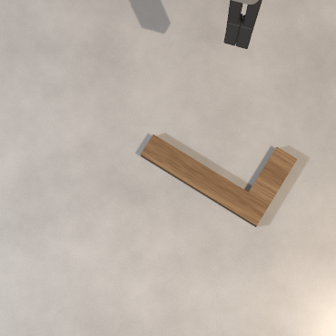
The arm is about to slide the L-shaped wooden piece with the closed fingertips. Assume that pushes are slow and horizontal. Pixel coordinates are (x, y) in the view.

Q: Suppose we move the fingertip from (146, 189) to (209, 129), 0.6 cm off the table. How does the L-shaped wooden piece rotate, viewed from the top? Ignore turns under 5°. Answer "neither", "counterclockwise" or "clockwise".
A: clockwise
